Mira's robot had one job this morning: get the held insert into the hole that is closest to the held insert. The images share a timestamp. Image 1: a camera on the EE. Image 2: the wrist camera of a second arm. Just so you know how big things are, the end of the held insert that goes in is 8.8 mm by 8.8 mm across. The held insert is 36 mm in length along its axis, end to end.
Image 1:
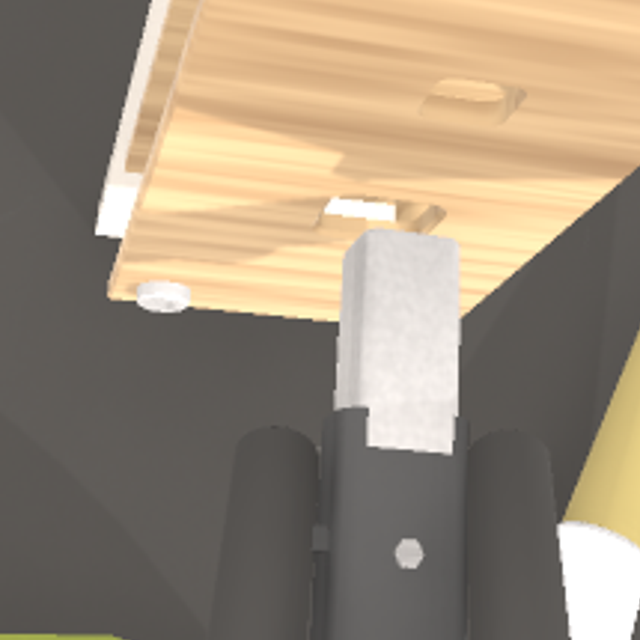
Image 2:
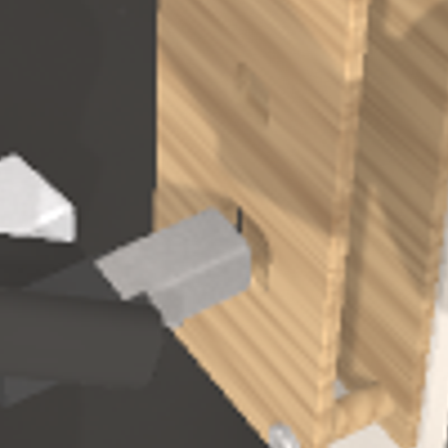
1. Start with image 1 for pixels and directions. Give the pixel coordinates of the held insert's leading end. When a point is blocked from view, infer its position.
(400, 246)

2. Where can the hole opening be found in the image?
(377, 221)

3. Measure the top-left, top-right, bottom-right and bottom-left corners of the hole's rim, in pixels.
(338, 194), (447, 208), (413, 245), (311, 233)

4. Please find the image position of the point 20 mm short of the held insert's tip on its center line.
(392, 483)

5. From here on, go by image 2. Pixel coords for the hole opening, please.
(244, 244)

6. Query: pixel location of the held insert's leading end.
(231, 247)

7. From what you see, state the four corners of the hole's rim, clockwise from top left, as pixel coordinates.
(223, 192), (268, 240), (265, 296), (221, 247)

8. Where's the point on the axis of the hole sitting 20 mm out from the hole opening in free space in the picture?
(111, 302)

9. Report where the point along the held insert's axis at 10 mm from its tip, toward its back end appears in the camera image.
(164, 278)

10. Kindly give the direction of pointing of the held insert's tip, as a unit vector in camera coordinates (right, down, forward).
[0.89, -0.35, 0.30]

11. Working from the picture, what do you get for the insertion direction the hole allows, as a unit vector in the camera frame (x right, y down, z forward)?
[0.89, -0.32, 0.33]

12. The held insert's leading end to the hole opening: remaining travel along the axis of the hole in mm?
3 mm

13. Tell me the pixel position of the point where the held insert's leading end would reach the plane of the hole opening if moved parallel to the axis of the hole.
(252, 238)

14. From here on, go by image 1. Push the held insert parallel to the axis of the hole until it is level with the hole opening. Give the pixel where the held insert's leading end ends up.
(401, 214)

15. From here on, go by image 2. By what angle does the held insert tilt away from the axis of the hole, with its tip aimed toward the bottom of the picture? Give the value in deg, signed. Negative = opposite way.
-1

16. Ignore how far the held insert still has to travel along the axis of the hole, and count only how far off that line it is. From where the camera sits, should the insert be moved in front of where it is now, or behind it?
behind

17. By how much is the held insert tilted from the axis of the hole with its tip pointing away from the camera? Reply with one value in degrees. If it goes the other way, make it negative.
-2

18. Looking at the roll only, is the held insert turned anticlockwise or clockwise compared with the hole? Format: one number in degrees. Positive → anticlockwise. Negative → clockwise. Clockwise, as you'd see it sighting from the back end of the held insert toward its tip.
-2

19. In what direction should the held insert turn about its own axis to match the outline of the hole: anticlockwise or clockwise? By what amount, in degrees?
2° anticlockwise

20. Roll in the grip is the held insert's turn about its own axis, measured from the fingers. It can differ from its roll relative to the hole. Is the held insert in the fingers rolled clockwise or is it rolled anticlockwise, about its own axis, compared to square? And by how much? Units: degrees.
18° clockwise

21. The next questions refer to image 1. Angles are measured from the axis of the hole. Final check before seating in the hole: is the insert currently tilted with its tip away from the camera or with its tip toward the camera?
It is tilted with its tip 2° toward the camera.

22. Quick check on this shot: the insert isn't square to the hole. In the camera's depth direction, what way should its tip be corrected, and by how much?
Away from the camera, 2°
